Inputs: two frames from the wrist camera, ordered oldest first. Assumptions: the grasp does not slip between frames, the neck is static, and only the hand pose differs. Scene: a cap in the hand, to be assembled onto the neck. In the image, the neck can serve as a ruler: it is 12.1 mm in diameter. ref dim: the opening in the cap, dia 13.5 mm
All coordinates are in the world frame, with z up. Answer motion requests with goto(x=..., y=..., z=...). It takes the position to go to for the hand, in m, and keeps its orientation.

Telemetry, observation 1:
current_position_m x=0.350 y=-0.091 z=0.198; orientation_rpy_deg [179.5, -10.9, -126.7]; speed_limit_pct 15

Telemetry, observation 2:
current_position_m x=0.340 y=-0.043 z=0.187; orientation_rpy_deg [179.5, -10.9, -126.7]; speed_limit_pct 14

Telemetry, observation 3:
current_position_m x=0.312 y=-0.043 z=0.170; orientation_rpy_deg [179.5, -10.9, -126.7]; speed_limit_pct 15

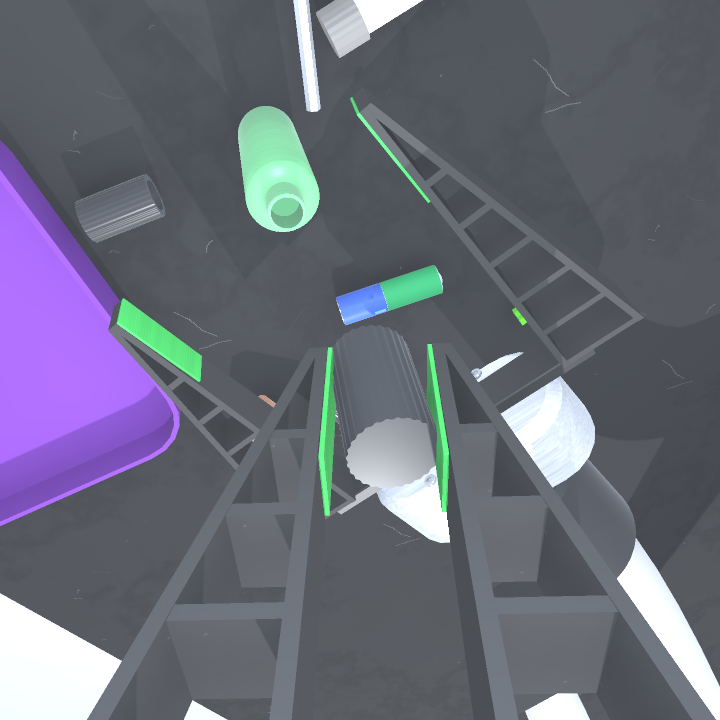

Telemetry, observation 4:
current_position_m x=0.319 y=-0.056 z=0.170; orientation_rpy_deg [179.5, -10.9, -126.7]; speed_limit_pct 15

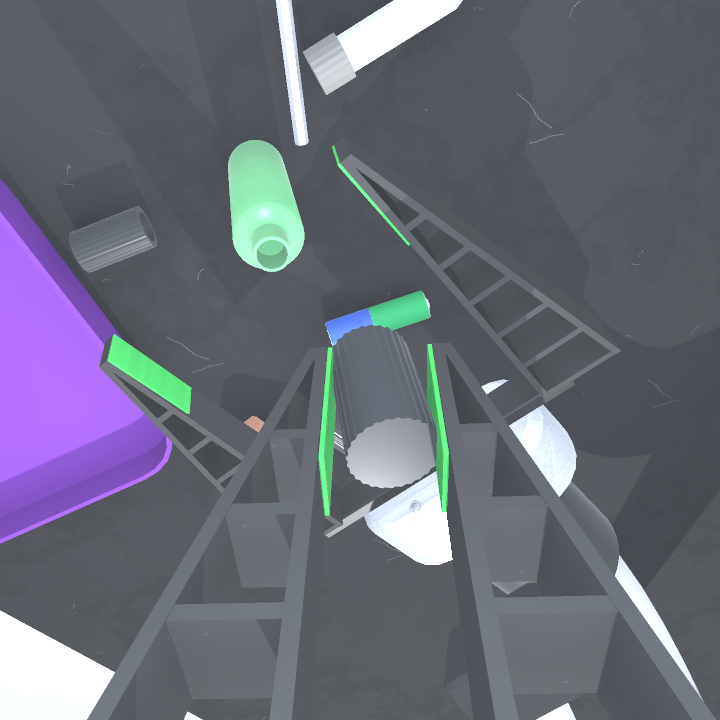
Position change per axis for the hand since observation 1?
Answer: x=-0.031 y=0.035 z=-0.028
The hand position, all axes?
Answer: x=0.319 y=-0.056 z=0.170
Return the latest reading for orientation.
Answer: [179.5, -10.9, -126.7]
